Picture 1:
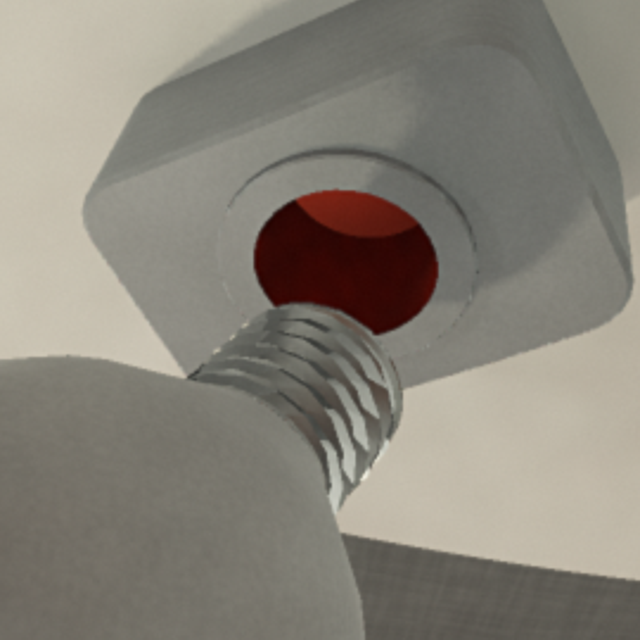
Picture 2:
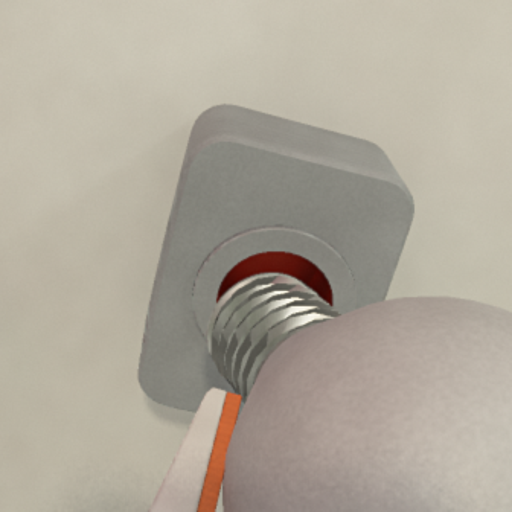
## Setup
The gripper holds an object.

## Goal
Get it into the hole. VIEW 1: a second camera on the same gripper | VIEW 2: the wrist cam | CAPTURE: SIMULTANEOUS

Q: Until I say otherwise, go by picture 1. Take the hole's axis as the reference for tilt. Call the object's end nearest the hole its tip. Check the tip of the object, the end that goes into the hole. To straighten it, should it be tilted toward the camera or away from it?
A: Toward the camera
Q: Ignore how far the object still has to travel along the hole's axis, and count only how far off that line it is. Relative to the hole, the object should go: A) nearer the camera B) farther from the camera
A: A
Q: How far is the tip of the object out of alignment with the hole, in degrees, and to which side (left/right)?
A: 17 degrees, right
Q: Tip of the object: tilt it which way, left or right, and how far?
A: 17° to the left
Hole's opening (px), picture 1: [345, 267]
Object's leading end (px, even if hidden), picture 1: [318, 384]
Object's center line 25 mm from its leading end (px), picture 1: [230, 477]
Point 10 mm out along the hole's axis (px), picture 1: [335, 311]
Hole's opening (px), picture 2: [275, 303]
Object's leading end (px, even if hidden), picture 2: [262, 327]
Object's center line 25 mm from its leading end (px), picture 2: [317, 384]
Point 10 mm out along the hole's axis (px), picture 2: [278, 325]
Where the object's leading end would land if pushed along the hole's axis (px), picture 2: [258, 285]
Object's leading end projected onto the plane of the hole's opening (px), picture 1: [338, 299]
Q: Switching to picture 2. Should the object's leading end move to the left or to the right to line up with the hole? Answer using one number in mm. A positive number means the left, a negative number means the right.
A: -3.4
